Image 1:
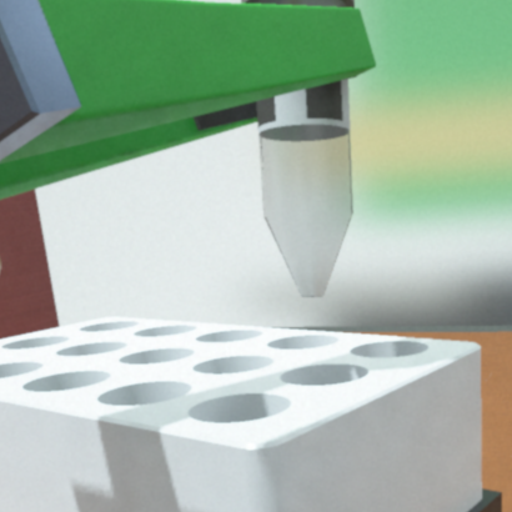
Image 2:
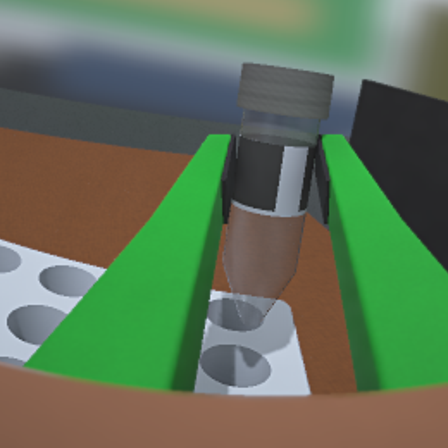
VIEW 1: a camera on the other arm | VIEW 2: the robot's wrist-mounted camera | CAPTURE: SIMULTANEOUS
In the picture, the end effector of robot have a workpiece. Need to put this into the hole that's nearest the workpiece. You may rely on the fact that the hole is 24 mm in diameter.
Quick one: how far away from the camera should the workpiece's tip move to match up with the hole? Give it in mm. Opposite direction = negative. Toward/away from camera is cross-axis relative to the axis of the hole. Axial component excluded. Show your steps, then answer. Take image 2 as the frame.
Image 2: lower end at [250, 322], hole at [235, 364]
Image 1: lower end at [312, 296], hole at [324, 374]
Let g be the gap along the axis, d the offset away from image 2's camera, and s the offset to the right in image 2
s ≈ 1.6 mm
In image 2 it looks 14.5 mm out along the axis: 0.79 g + 0.62 d = 14.5
In image 1 it looks -1.6 mm across the axis (right is positive): 0.72 d + 0.69 s = -1.6
Solving: g = 21.3 mm, d = -3.8 mm
Answer: 3.8

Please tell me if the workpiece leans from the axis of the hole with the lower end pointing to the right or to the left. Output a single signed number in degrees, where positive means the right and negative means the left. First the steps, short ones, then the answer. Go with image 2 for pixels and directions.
Lower end at [250, 322]
50 mm back along its center line: [273, 170]
If it were straight, that would be at [282, 175]
The difference has a component of 9.7 px to the left
At about 3.52 px/mm, that's 9.7 / 3.52 = 2.8 mm
Its upper end leans asin(2.8 / 50) = 3° that way, so its lower end points to the right
Answer: 3

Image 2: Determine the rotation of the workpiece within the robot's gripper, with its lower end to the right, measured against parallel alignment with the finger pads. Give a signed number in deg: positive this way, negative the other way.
-8

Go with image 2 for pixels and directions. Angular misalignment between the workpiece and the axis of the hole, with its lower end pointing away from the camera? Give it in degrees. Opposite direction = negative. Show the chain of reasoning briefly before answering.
If it were straight, the workpiece would be seen about 57° from end-on
It's seen about 62° from end-on
Its upper end leans 62 - 57 = 5° further from the camera, so its lower end points nearer to the camera
Answer: -5

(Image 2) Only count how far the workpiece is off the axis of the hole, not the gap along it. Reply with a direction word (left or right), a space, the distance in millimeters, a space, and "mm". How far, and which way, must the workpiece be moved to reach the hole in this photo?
left 1.6 mm

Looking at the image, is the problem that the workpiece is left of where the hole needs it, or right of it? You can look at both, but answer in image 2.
It's right of it.
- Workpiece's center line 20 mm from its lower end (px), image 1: [308, 215]
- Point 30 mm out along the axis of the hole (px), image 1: [316, 260]
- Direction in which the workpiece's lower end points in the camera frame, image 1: [0.04, 0.98, 0.19]
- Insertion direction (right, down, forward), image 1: [0.06, 0.95, 0.29]
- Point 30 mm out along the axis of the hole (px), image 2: [251, 293]
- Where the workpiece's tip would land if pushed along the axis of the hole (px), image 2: [238, 372]
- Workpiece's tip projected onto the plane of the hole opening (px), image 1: [318, 378]

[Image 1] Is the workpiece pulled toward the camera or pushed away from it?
pulled
